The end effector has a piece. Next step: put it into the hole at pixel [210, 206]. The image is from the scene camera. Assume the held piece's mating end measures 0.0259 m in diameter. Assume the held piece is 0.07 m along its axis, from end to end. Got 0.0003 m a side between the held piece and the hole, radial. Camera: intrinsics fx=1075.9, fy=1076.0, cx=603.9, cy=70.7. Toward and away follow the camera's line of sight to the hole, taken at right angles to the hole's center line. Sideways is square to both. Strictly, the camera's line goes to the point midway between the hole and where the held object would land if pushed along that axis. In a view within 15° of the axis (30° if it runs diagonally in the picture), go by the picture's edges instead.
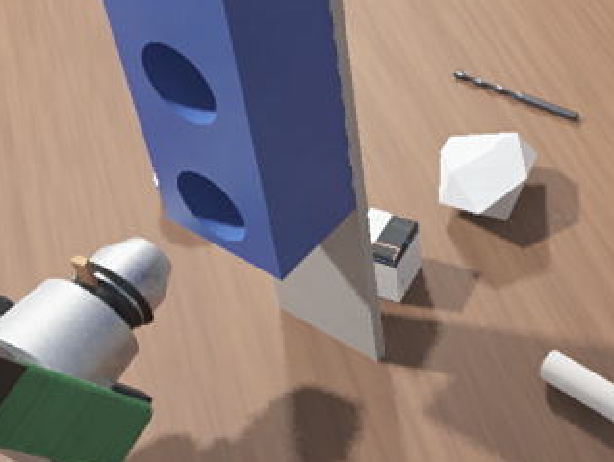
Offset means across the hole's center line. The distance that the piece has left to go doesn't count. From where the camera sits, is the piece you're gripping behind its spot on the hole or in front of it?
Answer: Behind

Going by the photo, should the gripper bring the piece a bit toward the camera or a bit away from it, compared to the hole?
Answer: A bit toward the camera, 51.9 mm.

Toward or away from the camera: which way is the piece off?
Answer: Away from the camera

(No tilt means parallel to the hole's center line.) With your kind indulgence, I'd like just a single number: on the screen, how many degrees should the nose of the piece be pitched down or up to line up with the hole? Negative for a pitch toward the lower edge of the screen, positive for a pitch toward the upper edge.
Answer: -6°

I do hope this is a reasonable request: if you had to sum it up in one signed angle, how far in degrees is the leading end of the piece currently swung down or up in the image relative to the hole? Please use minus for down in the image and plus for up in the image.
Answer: +6°

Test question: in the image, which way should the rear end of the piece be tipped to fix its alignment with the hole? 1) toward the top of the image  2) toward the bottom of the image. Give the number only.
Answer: 1
